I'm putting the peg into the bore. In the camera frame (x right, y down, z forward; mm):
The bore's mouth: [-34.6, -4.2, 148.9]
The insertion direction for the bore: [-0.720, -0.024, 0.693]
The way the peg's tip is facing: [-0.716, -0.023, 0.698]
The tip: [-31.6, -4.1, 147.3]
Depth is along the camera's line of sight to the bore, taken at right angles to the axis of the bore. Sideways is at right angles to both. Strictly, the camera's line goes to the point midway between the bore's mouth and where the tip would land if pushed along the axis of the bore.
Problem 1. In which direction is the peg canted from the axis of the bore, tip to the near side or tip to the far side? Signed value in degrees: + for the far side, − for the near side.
0
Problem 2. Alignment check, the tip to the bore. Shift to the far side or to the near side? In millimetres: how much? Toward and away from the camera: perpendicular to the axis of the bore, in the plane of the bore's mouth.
Near side, 1.0 mm
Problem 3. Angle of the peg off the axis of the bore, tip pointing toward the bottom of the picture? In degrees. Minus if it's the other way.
0
